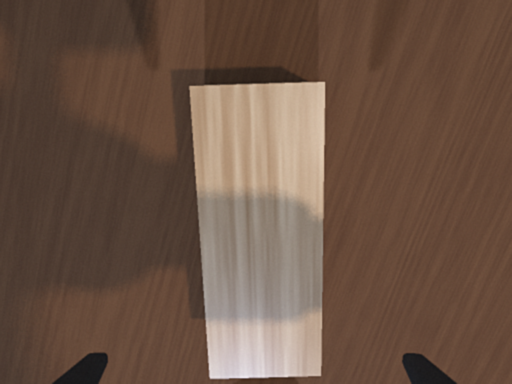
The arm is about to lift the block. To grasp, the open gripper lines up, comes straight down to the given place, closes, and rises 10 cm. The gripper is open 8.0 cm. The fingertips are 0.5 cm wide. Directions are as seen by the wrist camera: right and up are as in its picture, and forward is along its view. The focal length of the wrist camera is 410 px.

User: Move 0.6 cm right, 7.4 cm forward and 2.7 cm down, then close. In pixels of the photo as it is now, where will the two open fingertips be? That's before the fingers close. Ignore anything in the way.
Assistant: (179, 352) and (356, 352)

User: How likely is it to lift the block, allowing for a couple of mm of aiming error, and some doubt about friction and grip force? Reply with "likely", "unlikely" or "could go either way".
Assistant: unlikely
